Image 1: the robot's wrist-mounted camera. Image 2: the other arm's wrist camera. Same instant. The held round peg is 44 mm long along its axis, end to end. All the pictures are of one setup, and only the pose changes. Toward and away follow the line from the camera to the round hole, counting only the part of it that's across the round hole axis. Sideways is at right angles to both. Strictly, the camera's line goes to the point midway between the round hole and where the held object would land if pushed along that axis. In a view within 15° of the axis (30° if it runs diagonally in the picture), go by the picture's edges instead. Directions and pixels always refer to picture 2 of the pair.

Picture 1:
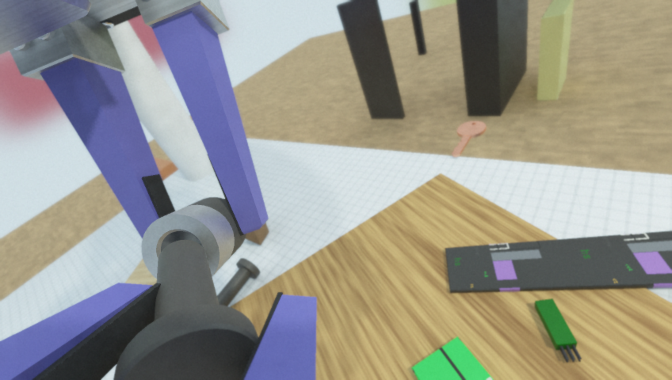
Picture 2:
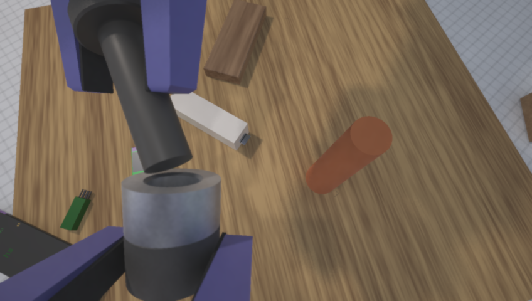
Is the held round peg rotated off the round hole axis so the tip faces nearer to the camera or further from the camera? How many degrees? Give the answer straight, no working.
25° nearer
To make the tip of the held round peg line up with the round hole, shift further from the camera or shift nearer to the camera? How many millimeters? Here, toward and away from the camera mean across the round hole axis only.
2.2 mm nearer
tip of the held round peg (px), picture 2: [169, 164]
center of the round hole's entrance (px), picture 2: [174, 178]

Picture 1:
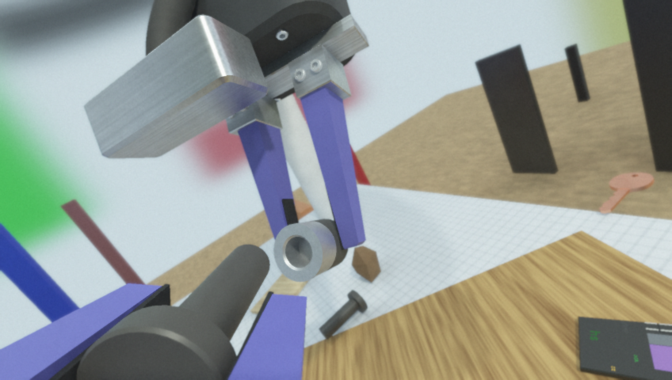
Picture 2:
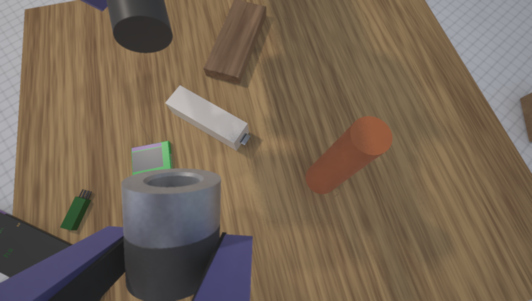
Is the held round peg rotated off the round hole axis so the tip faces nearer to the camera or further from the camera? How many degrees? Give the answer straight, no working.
24° nearer
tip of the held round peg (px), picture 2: [144, 36]
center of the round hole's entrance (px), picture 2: [174, 178]
